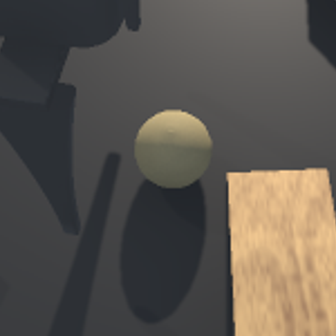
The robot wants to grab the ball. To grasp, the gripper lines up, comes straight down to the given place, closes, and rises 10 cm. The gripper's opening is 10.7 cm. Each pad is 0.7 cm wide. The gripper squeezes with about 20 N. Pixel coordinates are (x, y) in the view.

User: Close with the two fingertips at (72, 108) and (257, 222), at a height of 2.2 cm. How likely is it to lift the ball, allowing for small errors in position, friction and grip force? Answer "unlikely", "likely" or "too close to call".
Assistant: too close to call
